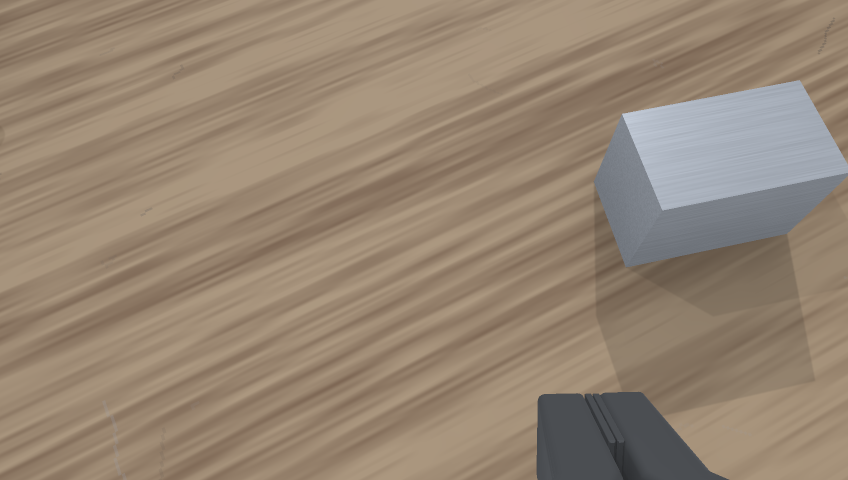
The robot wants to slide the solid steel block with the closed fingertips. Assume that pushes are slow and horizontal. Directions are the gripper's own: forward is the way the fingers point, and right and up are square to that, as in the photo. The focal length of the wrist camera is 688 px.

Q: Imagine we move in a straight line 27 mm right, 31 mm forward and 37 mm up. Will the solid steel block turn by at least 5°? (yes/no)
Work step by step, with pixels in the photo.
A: The push goes from [589, 435] to [690, 192].
In the photo, it goes mostly up.
The center of mass is at [709, 177]. Projected to the push's height, it's at [722, 158].
The push's line passes left of the center of mass.
Pushing up, left of the center of mass, turns it clockwise.
Answer: yes

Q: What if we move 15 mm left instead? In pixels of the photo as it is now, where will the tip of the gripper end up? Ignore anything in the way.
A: [506, 438]

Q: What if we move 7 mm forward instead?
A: [581, 416]

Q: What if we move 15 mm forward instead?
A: [571, 396]
